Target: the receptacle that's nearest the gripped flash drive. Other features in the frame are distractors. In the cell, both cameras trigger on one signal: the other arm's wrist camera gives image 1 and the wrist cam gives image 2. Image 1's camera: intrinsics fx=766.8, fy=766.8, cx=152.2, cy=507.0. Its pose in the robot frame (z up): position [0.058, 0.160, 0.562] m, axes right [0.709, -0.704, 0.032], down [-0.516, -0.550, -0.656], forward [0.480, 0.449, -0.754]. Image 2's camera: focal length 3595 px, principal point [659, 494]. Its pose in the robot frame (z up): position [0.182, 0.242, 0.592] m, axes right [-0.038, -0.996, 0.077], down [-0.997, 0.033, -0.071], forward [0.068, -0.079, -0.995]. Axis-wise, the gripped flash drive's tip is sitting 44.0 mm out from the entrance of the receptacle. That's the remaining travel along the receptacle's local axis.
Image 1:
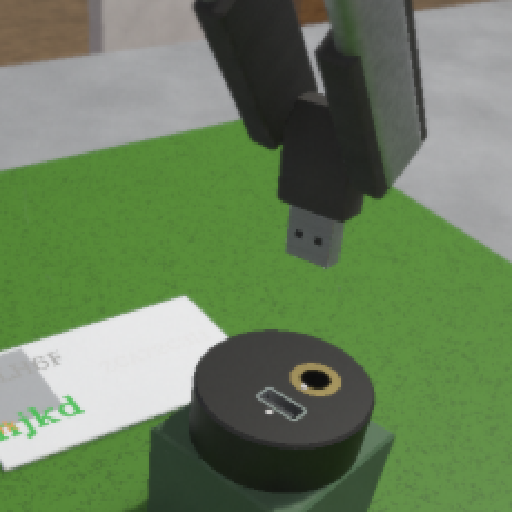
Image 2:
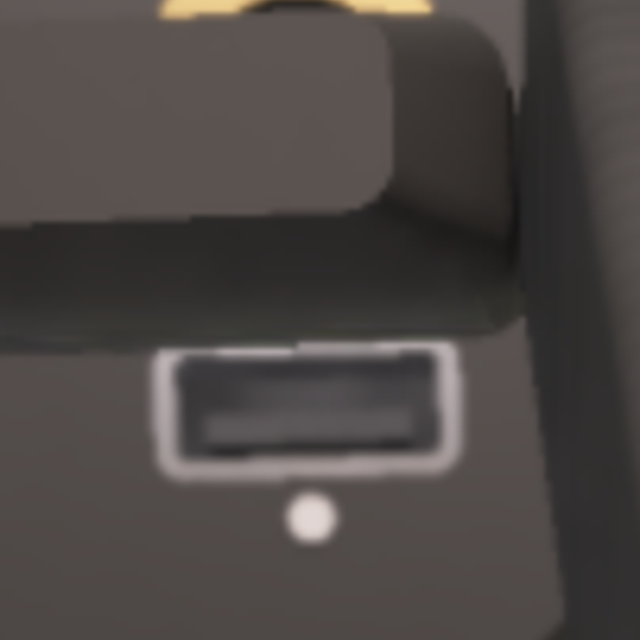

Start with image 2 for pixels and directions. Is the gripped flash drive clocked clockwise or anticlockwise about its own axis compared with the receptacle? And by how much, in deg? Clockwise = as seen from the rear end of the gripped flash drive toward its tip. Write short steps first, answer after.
Across its tip, its midline runs from [103, 290] to [450, 276]
Matched to the receptacle, that would run from [103, 290] to [450, 276]
So it's rolled about 0°
Answer: 0 degrees

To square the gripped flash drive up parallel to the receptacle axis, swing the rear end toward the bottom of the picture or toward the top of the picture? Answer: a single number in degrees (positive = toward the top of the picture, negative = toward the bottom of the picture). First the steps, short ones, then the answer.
Tip at [276, 283]
30 mm back along its center line: [141, 139]
If it were straight, that would be at [243, 136]
The difference has a component of 3.5 px toward the bottom of the picture
At about 37.79 px/mm, that's 3.5 / 37.79 = 0.1 mm
Its rear end leans asin(0.1 / 30) = 0° that way
Answer: 0

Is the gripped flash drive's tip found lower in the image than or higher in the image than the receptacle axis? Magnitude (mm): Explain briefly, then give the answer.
Tip at [276, 283], receptacle at [307, 406]
Gap along the axis ≈ 44.0 mm
Pushed straight in, it lands at [304, 405]
Its miss has a component of 0.9 px toward the top of the picture
Scale that way ≈ 21.32 px/mm
Offset = 0.9 / 21.32 = 0.0 mm
Answer: 0.0 mm

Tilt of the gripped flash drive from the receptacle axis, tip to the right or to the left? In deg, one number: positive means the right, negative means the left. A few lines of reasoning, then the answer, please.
Tip at [276, 283]
30 mm back along its center line: [141, 139]
If it were straight, that would be at [243, 136]
The difference has a component of 101.9 px to the left
At about 38.42 px/mm, that's 101.9 / 38.42 = 2.7 mm
Its rear end leans asin(2.7 / 30) = 5° that way, so its tip points to the right
Answer: 5

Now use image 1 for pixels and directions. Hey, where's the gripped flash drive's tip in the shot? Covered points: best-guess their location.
[311, 257]

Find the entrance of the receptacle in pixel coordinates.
[281, 403]

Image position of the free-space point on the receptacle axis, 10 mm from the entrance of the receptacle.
[287, 374]

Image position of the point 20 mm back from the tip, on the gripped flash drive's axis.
[322, 169]

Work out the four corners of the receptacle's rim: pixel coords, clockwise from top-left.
[258, 396], [269, 388], [305, 410], [293, 419]

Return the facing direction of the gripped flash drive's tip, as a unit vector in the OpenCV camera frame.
[0.03, 0.70, 0.71]

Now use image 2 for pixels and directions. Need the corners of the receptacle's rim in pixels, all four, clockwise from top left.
[171, 356], [439, 348], [443, 454], [174, 463]

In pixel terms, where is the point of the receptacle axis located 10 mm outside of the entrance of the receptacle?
[303, 384]

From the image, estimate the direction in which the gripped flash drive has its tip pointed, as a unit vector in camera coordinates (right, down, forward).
[0.01, 0.07, 1.00]

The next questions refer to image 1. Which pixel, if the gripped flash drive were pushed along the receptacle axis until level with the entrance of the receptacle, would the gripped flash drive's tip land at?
[281, 403]
